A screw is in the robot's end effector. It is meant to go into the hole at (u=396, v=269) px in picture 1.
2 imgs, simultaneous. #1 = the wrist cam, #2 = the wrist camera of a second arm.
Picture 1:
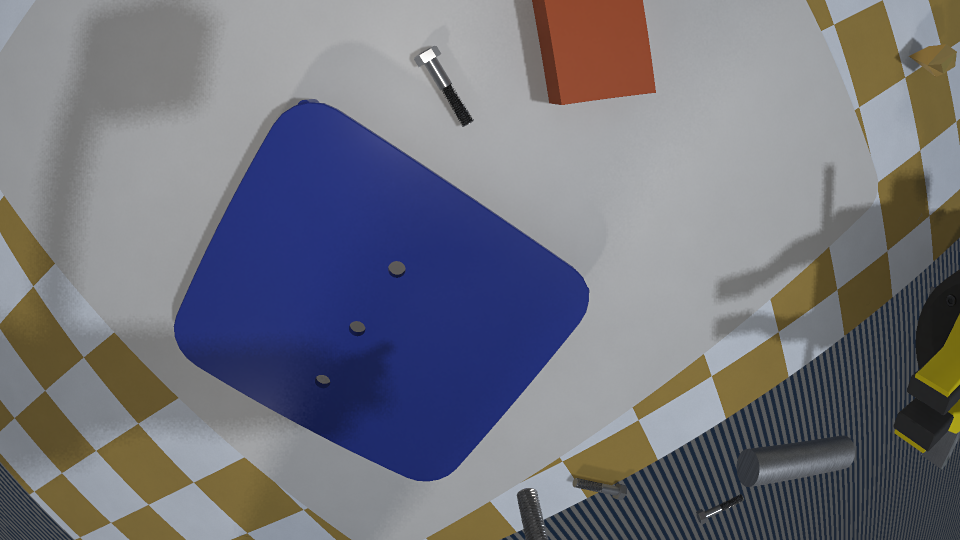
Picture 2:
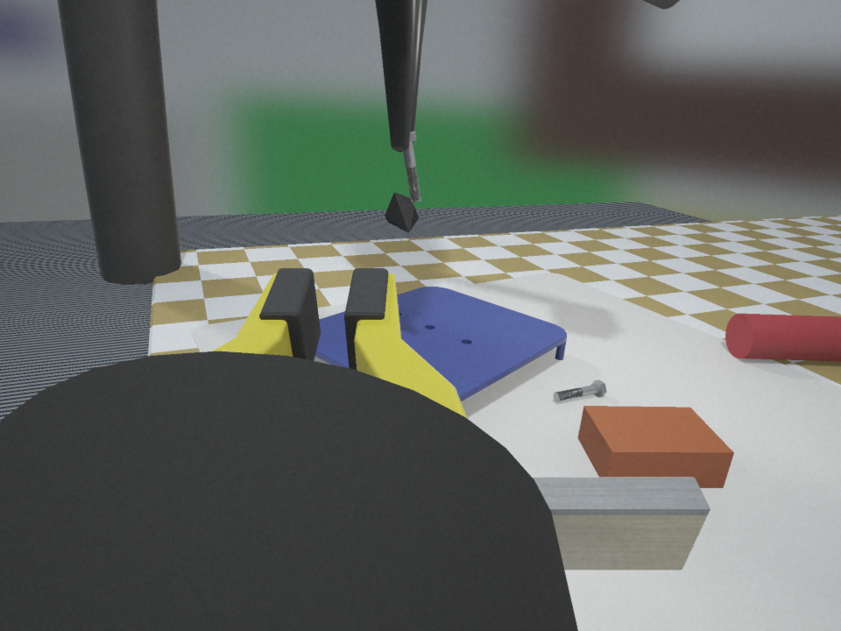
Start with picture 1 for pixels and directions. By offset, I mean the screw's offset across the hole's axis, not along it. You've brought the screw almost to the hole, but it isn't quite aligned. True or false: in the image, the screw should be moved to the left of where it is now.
True

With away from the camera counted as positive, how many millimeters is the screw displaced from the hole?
30.0 mm

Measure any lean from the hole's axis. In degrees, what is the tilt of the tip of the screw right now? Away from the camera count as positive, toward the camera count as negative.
-11°

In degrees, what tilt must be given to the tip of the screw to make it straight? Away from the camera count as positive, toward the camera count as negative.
+11°

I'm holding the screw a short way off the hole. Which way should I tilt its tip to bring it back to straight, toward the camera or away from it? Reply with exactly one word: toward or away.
away
